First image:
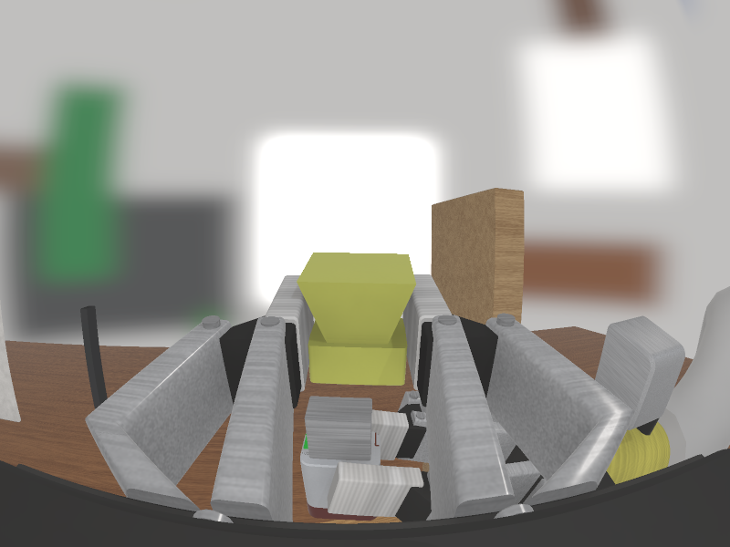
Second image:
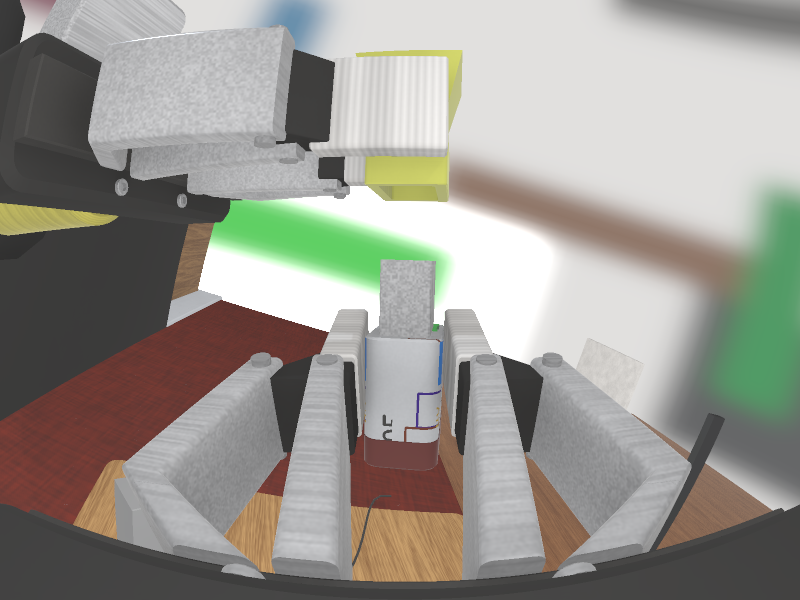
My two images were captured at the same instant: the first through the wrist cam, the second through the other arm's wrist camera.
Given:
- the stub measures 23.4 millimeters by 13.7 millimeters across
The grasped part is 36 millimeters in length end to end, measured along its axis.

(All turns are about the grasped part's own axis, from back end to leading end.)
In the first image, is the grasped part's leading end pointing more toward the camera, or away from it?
Away

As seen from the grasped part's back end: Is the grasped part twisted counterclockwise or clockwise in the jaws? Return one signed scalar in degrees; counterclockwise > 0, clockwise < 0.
-3

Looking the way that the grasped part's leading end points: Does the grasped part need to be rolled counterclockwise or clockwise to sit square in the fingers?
Counterclockwise
